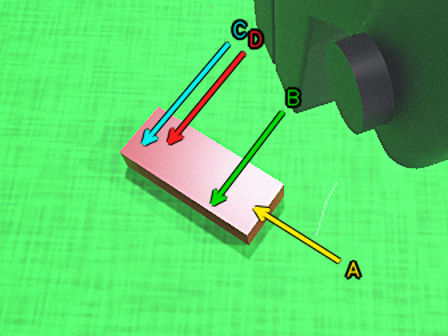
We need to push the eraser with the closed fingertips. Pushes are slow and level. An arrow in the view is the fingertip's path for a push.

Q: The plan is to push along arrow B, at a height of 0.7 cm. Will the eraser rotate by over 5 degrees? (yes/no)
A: yes
